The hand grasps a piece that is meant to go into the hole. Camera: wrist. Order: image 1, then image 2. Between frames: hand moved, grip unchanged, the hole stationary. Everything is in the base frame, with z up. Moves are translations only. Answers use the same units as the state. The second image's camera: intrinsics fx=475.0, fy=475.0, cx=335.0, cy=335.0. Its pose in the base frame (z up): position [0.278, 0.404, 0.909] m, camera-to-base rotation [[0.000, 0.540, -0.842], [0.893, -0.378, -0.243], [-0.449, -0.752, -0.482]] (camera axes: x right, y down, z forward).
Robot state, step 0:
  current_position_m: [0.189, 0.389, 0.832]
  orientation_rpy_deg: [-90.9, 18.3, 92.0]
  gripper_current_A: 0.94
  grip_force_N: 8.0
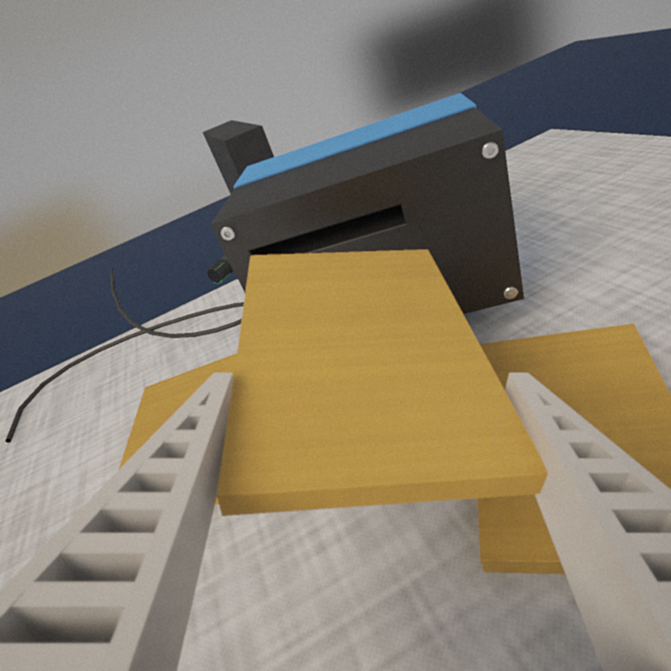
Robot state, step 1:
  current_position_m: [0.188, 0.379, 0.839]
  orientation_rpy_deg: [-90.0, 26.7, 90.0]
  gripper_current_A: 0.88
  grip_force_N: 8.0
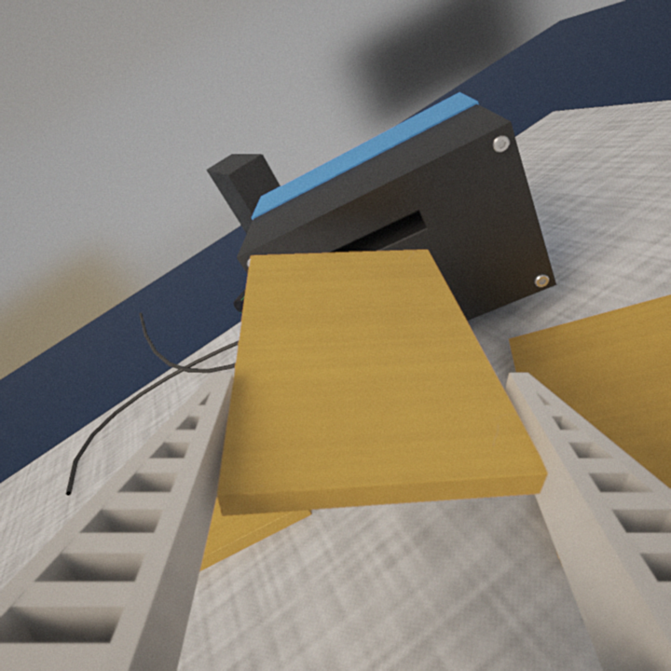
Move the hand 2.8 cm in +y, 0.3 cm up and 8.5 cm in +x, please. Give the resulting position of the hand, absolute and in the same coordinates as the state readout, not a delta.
[0.273, 0.407, 0.842]
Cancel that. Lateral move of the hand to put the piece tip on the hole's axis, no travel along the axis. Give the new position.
[0.188, 0.379, 0.830]
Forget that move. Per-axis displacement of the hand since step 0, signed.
[-0.001, -0.010, 0.007]
